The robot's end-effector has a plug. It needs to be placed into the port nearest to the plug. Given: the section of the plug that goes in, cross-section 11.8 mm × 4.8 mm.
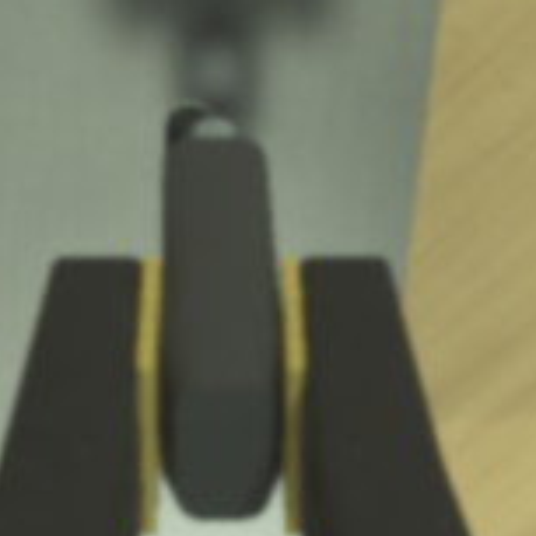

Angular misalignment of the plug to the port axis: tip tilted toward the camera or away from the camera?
away

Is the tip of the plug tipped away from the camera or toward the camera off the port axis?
away

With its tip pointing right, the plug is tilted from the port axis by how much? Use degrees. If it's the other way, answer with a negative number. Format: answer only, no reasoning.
-1

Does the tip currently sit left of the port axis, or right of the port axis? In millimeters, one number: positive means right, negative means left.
2.8

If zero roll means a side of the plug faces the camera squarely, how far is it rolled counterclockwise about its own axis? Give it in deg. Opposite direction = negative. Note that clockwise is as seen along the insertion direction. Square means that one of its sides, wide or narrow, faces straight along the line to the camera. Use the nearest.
-2

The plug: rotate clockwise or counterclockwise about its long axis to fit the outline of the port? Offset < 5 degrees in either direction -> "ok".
ok
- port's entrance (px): (188, 153)
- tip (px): (213, 166)
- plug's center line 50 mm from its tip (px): (223, 450)
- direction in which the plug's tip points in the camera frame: [-0.02, -0.47, 0.88]
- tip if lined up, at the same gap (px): (187, 170)
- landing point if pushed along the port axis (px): (213, 150)
